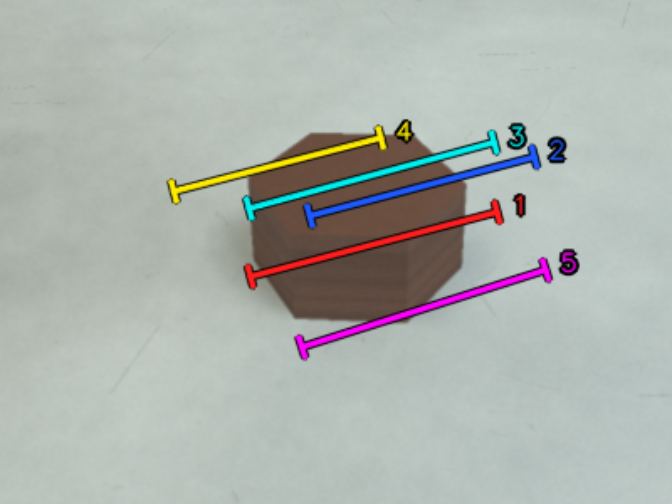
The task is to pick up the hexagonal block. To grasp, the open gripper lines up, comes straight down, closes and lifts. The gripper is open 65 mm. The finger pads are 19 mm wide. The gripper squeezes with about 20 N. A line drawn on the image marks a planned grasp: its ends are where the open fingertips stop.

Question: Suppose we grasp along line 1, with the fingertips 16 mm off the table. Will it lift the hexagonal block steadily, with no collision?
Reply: Yes.
